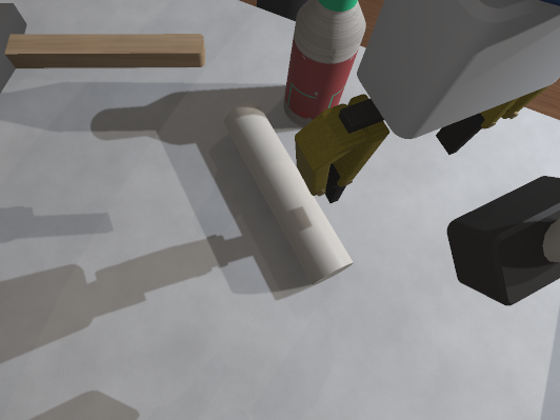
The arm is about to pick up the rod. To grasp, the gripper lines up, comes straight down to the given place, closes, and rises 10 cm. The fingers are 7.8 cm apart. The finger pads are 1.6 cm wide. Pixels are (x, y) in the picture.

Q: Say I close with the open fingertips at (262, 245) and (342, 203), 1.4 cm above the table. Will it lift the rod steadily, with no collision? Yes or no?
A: Yes
